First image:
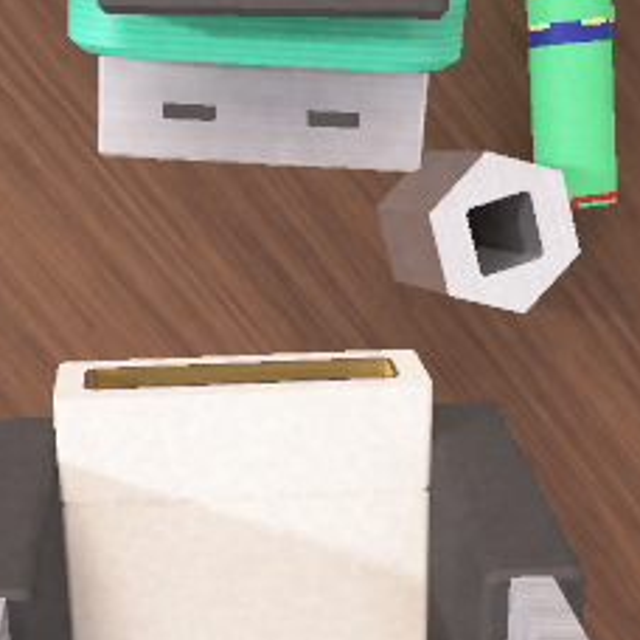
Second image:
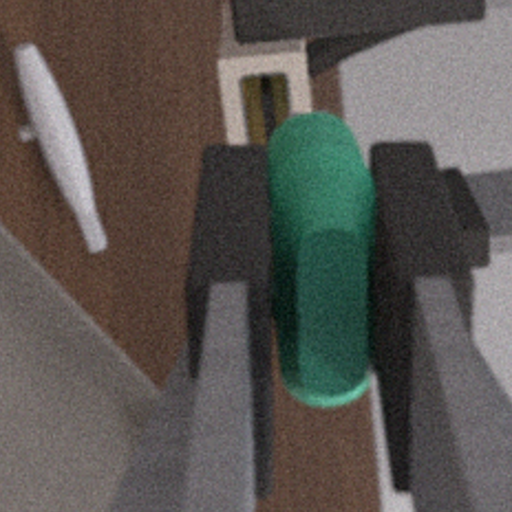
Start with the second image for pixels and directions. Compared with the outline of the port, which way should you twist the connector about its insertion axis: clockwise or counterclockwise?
Twist it counterclockwise.

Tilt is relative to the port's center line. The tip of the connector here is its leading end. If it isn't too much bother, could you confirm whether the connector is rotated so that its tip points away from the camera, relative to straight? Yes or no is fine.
Yes

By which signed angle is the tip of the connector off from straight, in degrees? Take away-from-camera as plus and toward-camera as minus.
+4°

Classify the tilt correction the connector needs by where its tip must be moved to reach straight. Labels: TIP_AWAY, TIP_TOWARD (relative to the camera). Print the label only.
TIP_TOWARD

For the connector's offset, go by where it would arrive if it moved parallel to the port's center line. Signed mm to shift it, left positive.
4 mm

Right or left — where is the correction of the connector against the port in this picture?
Left

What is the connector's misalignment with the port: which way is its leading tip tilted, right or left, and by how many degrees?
Left, 3 degrees

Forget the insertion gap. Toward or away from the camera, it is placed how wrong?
Too much toward the camera

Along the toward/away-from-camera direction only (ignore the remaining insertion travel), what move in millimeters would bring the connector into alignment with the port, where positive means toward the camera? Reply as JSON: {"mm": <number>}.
{"mm": -2}
